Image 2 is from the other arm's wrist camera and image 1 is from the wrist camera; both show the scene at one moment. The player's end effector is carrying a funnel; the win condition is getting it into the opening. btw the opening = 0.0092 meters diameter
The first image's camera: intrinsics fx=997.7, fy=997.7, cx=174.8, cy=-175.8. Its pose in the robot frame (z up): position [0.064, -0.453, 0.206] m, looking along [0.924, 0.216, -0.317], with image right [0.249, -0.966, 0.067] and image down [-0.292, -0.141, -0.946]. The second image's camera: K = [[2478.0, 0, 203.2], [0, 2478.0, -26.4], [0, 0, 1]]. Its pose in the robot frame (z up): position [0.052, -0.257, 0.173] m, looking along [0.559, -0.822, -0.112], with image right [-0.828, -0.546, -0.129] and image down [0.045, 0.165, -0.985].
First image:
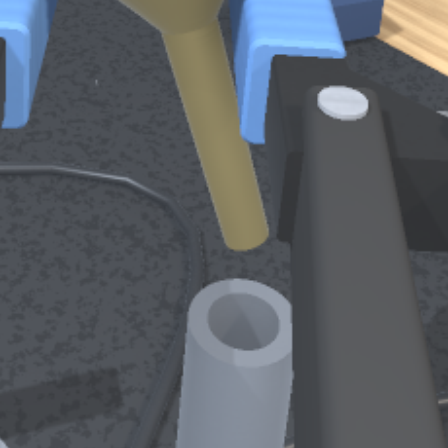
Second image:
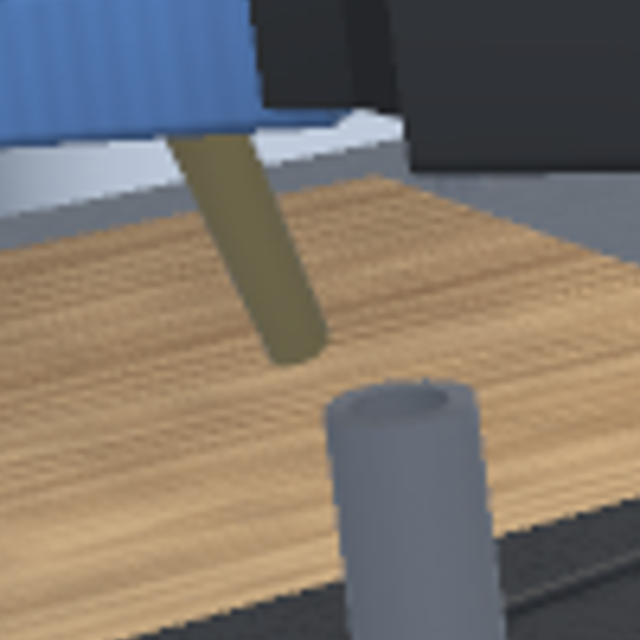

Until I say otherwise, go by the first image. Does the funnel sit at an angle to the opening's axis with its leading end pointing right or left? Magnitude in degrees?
right, 20°

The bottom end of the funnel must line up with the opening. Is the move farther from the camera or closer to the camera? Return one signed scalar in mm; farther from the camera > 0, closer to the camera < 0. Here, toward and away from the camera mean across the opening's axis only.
-9

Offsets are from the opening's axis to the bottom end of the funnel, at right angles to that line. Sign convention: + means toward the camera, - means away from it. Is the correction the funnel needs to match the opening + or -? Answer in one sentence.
The correction is +.

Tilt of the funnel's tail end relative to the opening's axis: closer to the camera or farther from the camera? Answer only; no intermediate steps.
farther

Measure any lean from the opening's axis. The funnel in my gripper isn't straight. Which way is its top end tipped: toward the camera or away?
Away from the camera.
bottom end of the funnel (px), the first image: (246, 236)
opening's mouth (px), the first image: (243, 320)
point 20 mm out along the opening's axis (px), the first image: (258, 188)
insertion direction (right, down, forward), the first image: [-0.07, 0.95, 0.32]
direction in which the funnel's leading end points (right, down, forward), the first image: [0.25, 0.95, 0.16]
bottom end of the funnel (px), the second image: (300, 346)
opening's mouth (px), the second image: (399, 402)
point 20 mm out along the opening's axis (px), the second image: (372, 185)
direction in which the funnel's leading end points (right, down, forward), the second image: [0.37, 0.86, 0.35]
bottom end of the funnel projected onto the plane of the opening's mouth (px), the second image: (307, 403)
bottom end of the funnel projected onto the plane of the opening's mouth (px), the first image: (243, 268)
